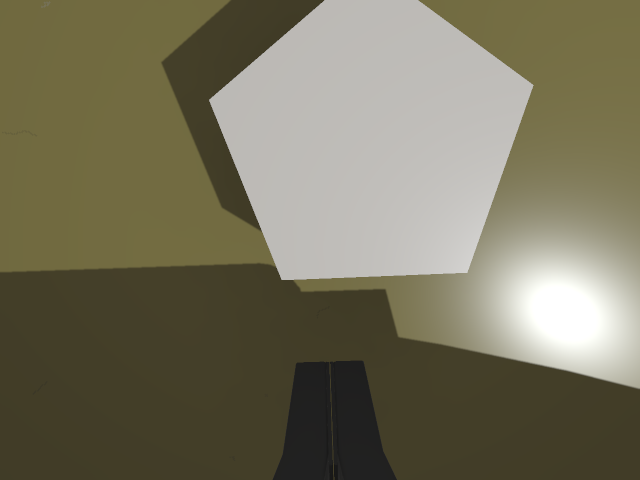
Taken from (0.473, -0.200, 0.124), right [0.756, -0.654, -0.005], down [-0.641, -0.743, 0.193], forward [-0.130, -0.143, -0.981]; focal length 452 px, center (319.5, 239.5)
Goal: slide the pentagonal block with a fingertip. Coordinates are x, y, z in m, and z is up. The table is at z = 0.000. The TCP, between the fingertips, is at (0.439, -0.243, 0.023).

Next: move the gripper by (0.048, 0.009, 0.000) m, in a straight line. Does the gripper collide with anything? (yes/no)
yes

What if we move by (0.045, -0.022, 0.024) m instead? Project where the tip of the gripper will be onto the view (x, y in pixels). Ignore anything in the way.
(595, 381)
